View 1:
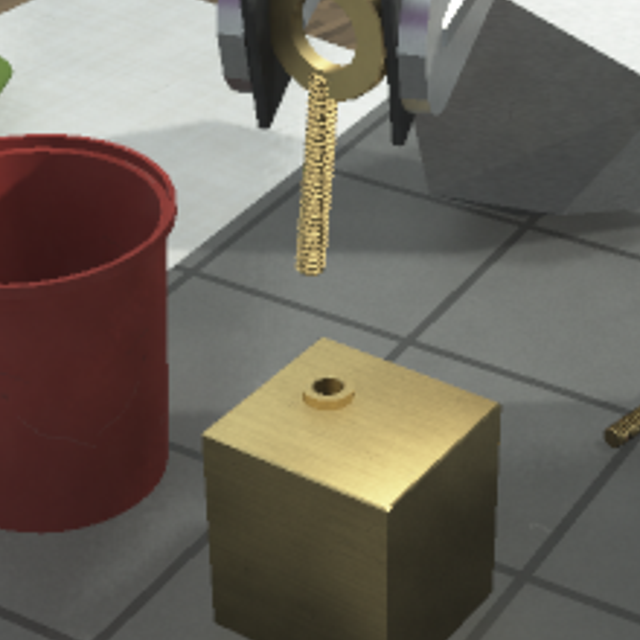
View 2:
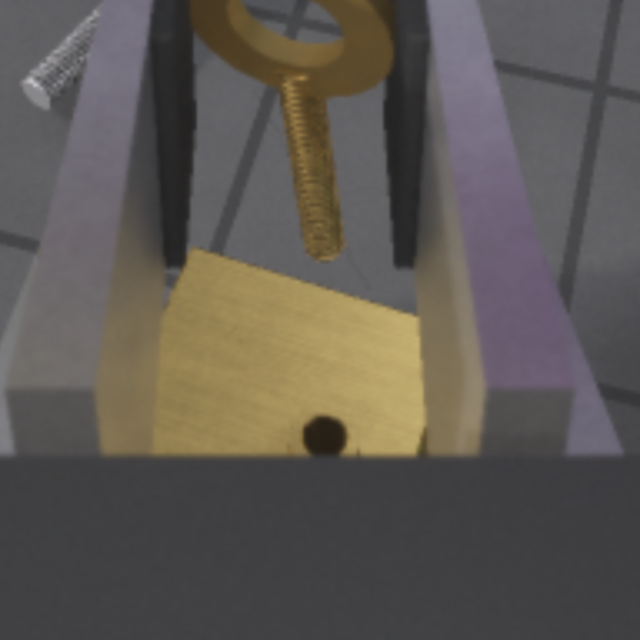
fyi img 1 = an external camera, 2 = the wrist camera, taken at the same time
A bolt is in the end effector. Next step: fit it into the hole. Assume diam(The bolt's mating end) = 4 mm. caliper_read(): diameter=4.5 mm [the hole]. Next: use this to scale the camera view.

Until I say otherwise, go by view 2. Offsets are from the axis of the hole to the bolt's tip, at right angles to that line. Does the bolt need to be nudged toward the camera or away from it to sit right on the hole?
Toward it
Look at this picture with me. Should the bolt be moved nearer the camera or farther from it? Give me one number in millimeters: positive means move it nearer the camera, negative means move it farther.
+8.4 mm
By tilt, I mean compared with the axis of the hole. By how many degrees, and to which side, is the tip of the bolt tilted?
5° to the right
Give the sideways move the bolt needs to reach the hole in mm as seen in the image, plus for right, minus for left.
+0.8 mm
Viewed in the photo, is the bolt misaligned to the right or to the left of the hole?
Left
